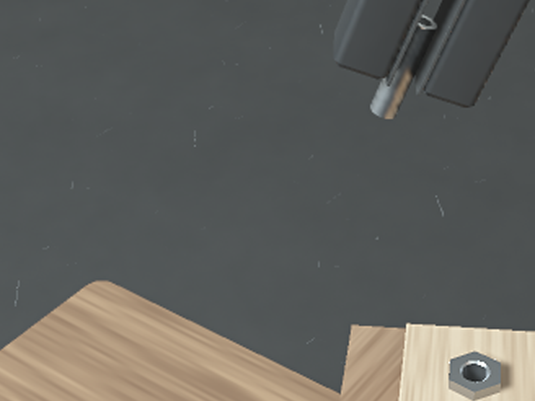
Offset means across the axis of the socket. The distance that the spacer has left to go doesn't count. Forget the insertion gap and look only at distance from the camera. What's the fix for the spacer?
Move it toward the camera.
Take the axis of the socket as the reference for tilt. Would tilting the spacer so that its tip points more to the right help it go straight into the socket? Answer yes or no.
yes
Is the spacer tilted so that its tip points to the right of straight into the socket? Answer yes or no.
no
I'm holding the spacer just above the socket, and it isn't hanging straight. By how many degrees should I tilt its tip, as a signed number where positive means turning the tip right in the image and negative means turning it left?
22°
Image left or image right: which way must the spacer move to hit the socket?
Image right
